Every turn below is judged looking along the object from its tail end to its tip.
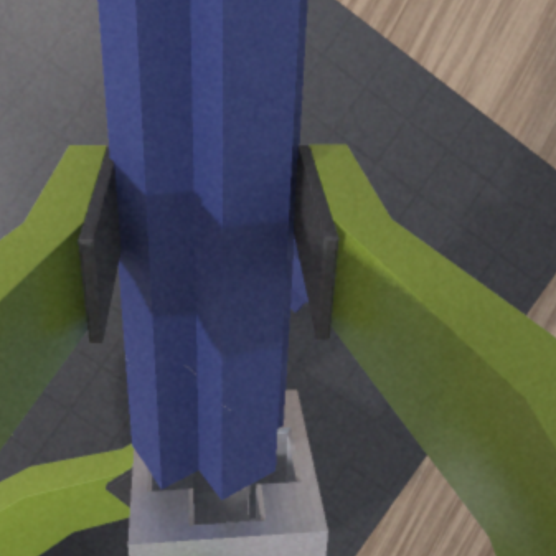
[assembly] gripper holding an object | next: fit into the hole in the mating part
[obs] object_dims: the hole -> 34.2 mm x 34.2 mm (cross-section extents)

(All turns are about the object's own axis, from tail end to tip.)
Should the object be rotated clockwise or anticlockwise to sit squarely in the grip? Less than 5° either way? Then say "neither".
clockwise
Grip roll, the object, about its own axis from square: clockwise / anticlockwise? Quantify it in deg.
anticlockwise, 32°
